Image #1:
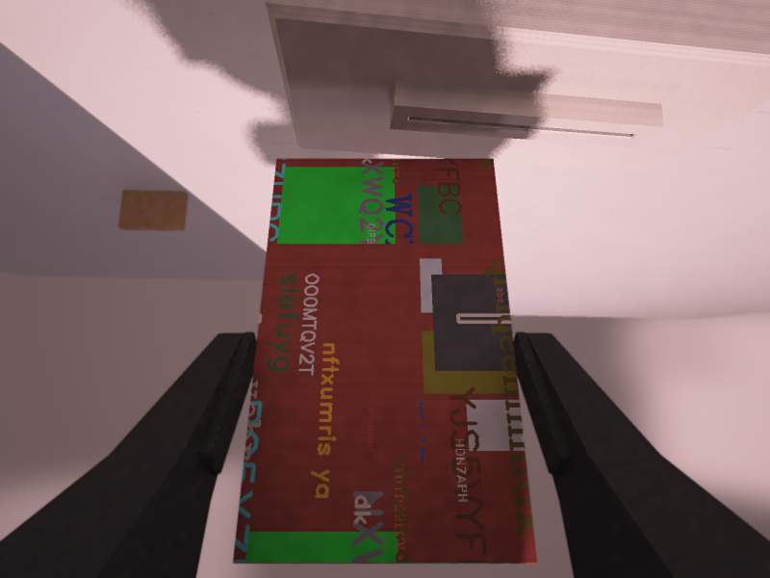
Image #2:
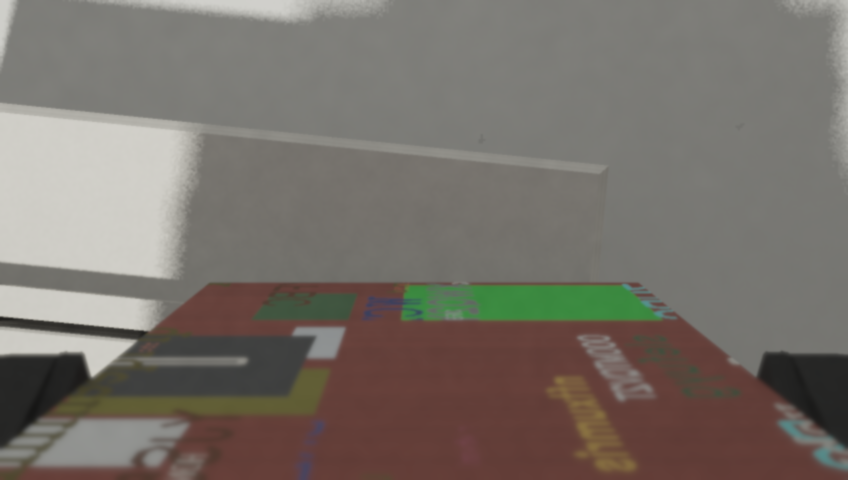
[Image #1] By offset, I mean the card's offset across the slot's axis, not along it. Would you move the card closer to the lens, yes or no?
Yes

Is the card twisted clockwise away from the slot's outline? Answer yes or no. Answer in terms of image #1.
No

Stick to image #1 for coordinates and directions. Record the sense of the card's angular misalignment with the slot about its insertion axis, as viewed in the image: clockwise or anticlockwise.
anticlockwise

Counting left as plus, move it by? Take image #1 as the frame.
-33.3 mm

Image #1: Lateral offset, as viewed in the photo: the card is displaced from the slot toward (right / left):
Left

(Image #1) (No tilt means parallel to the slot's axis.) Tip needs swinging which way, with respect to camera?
Toward the camera.

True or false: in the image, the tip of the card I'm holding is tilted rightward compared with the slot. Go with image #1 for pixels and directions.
False
